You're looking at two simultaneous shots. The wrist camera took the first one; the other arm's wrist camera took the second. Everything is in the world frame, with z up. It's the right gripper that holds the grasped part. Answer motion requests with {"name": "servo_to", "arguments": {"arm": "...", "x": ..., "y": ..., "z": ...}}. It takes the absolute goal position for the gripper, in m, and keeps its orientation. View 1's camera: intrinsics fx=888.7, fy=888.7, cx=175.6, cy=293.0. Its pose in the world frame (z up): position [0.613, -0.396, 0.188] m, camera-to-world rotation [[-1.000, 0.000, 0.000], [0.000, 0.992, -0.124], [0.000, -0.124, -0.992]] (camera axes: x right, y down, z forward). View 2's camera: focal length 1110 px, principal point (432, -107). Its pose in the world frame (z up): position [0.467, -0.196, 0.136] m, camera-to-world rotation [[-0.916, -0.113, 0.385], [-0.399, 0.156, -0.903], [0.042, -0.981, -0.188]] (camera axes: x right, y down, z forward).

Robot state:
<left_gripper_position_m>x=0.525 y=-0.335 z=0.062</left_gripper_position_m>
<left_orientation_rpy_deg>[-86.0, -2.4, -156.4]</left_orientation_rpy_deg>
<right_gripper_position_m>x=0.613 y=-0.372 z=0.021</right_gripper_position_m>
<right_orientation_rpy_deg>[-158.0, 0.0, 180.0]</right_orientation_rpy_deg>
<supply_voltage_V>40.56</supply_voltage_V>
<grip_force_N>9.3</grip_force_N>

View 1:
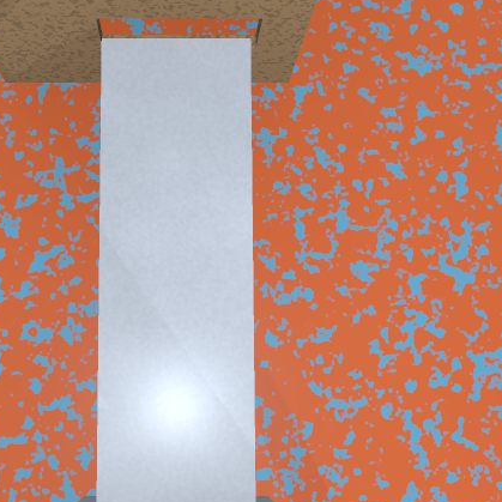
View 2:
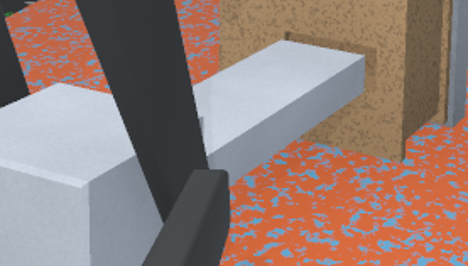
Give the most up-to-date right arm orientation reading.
[-158.0, 0.0, 180.0]
